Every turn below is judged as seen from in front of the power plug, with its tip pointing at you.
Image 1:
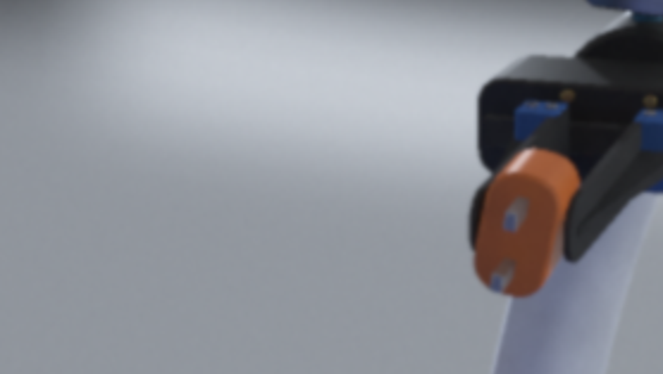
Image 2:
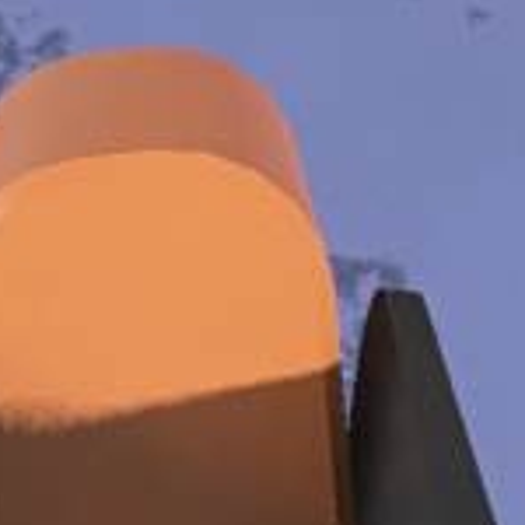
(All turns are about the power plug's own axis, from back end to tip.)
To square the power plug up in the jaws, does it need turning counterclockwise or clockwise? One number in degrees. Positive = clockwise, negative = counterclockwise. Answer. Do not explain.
-12
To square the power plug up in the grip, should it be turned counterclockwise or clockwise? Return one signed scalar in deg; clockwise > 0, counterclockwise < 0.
-12
